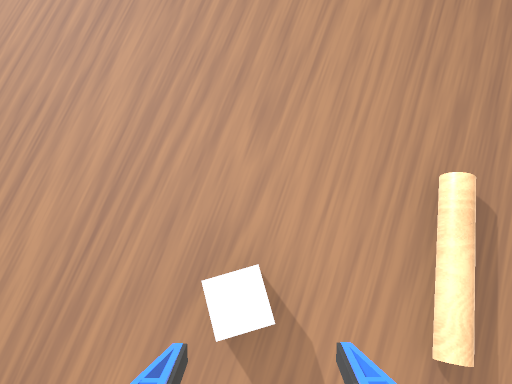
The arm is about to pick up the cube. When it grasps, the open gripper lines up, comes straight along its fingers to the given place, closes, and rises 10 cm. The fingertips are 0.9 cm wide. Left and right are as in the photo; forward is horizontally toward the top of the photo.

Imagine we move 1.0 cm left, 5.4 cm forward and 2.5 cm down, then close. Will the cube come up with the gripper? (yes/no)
no

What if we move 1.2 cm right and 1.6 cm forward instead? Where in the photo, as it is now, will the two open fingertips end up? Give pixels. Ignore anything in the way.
(216, 312) and (361, 311)

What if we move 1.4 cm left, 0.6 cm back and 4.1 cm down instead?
(174, 353) and (294, 353)

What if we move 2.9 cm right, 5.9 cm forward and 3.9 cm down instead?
(255, 231) and (367, 230)

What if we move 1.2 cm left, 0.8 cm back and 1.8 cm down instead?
(168, 366) and (304, 365)
